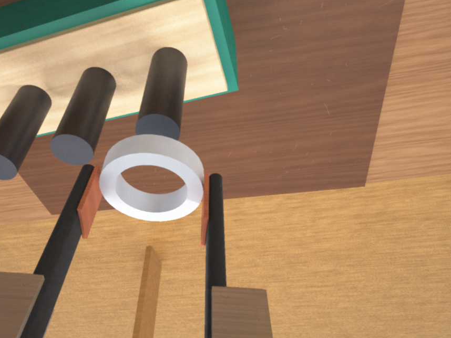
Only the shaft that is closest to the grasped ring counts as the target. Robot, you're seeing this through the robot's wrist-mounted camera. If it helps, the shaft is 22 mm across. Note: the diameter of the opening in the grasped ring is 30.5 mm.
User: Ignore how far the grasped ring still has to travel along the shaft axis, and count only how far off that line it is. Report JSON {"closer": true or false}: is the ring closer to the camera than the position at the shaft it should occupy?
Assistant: {"closer": true}

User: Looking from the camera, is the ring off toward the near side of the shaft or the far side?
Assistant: Near side

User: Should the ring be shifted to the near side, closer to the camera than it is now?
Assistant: No

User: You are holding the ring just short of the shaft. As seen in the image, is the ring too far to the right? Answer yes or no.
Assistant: Yes
